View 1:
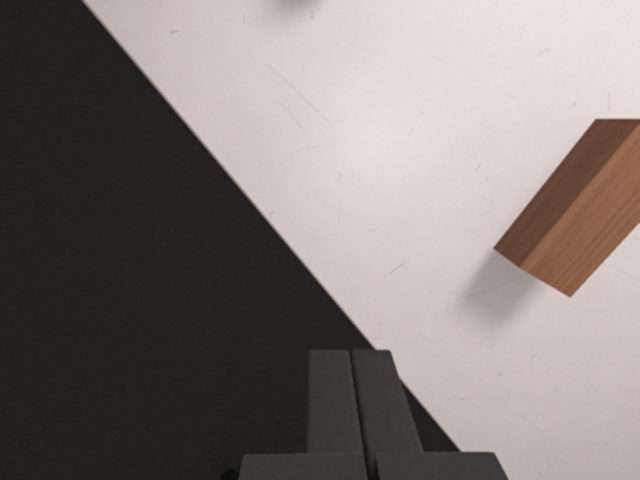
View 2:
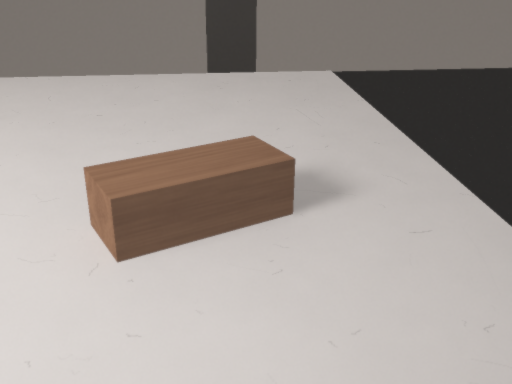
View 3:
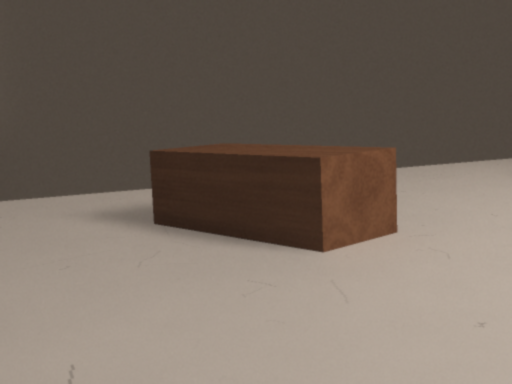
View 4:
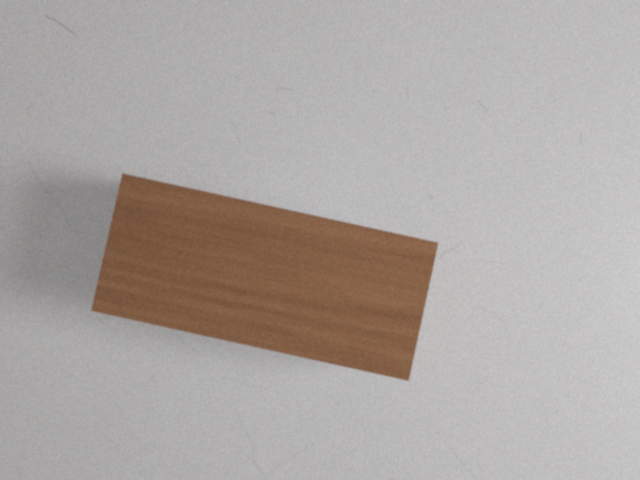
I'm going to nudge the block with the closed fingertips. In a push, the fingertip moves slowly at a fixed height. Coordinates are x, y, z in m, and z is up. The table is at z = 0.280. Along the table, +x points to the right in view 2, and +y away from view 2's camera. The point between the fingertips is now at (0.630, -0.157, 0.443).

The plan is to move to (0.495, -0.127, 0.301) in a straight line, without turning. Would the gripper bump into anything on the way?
No.
